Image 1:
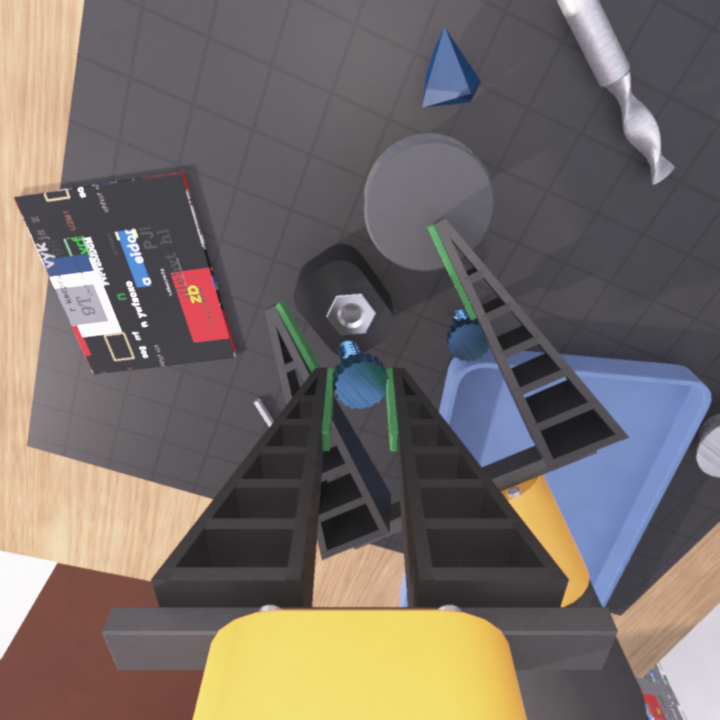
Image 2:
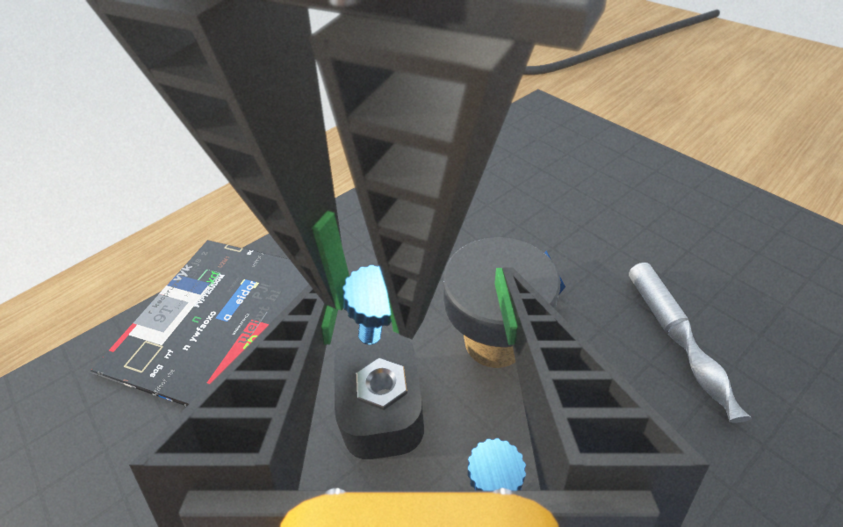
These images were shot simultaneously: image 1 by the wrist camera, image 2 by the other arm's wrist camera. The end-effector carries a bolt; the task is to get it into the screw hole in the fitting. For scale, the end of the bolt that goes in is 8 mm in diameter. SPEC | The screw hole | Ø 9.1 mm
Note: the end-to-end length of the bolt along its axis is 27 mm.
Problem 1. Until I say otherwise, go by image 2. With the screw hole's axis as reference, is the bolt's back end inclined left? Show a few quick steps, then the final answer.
Leading end at (369, 335)
20 mm back along its center line: (373, 303)
If it were straight, that would be at (361, 298)
The difference has a component of 10.7 px right
At about 3.19 px/mm, that's 10.7 / 3.19 = 3.4 mm
Its back end leans asin(3.4 / 20) = 10° that way, so its leading end points left
So: No
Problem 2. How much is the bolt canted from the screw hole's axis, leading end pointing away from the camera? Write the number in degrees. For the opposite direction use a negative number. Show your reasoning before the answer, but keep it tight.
If it were straight, the bolt would be seen about 36° from end-on
It's seen about 30° from end-on
Its back end leans 36 - 30 = 6° towards the camera, so its leading end points away from the camera
So: 6
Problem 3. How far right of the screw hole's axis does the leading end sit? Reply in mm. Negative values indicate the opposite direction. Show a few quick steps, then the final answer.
Leading end at (369, 335), screw hole at (381, 381)
Gap along the axis ≈ 30.3 mm
Pushed straight in, it lands at (378, 380)
Its miss has a component of 1.9 px left
Scale that way ≈ 2.6 px/mm
Offset = 1.9 / 2.6 = 0.7 mm
So: -0.7
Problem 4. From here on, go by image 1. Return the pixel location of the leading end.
(347, 349)
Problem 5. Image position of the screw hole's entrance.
(351, 315)
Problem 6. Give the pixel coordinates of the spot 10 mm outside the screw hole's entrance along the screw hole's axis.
(350, 325)
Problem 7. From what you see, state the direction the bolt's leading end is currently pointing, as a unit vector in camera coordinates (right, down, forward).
[-0.21, -0.48, 0.85]
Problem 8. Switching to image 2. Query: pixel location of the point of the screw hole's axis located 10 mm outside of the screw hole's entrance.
(378, 367)
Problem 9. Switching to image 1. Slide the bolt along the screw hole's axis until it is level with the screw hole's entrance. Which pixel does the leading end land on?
(349, 315)
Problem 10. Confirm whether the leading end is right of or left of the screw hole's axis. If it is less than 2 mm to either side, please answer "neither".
neither
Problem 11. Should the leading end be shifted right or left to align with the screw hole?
Right
